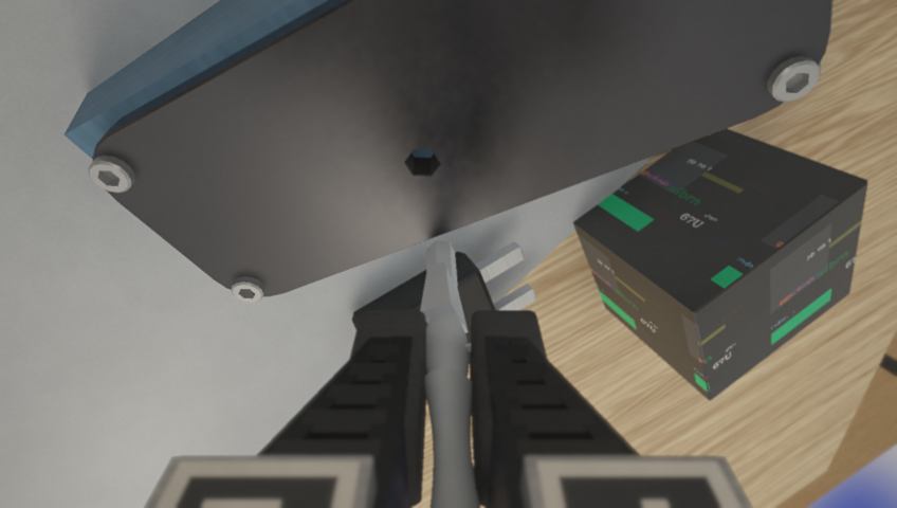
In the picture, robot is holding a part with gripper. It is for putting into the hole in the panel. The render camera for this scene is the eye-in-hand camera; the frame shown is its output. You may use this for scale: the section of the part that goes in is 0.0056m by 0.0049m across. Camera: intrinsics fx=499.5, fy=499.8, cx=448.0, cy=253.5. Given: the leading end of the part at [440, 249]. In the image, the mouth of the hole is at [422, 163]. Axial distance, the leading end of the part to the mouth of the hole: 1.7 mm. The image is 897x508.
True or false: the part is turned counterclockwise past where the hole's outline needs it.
False
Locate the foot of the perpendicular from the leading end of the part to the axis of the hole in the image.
[422, 168]
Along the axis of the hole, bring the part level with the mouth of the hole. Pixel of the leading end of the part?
[440, 243]
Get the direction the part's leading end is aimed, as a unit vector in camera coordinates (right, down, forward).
[-0.05, -0.71, 0.70]
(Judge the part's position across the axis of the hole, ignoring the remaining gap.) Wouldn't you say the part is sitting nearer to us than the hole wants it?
No
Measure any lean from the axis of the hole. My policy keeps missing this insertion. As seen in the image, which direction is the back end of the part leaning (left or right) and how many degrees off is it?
Right, 2 degrees
